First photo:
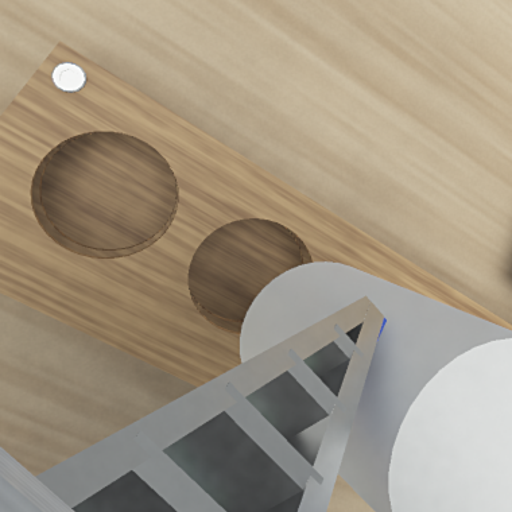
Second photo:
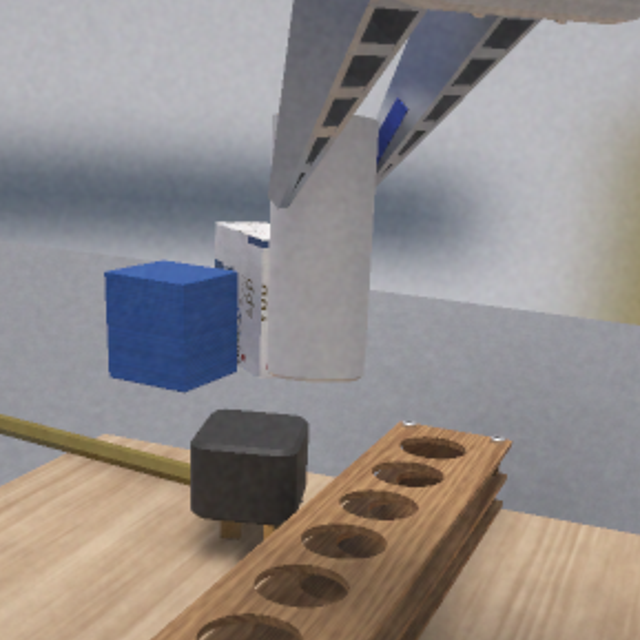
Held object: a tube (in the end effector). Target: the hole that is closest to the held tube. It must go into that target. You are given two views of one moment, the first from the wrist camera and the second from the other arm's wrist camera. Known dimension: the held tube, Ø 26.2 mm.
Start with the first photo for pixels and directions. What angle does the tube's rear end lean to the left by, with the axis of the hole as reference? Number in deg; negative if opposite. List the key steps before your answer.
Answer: Leading end at [317, 335]
50 mm back along its center line: [450, 422]
If it were straight, that would be at [396, 425]
The difference has a component of 56.5 px to the right
At about 8.18 px/mm, that's 56.5 / 8.18 = 6.9 mm
Its rear end leans asin(6.9 / 50) = 8° that way, so its leading end points to the left
Final answer: -8
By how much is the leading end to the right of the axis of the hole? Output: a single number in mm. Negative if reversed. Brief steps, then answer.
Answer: Leading end at [317, 335], hole at [253, 276]
Gap along the axis ≈ 60.5 mm
Pushed straight in, it lands at [271, 282]
Its miss has a component of 17.7 px to the right
Scale that way ≈ 4.47 px/mm
Offset = 17.7 / 4.47 = 4.0 mm
Final answer: 4.0
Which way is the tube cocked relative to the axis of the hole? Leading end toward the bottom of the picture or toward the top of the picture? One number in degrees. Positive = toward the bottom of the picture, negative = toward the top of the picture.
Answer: -1
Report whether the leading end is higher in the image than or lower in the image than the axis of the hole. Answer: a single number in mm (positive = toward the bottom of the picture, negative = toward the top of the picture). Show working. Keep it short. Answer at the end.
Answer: Leading end at [317, 335], hole at [253, 276]
Gap along the axis ≈ 60.5 mm
Pushed straight in, it lands at [271, 282]
Its miss has a component of 6.8 px toward the bottom of the picture
Scale that way ≈ 4.14 px/mm
Offset = 6.8 / 4.14 = 1.6 mm
Final answer: 1.6
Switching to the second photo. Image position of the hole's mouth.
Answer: [301, 585]
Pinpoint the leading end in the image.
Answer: [315, 376]
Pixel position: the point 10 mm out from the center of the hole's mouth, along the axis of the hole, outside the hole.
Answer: [303, 554]
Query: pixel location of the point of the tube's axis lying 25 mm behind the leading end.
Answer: [319, 277]
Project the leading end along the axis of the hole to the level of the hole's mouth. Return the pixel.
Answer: [304, 578]
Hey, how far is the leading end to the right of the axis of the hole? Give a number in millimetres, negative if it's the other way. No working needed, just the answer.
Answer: 0.7
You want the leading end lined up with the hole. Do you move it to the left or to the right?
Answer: left
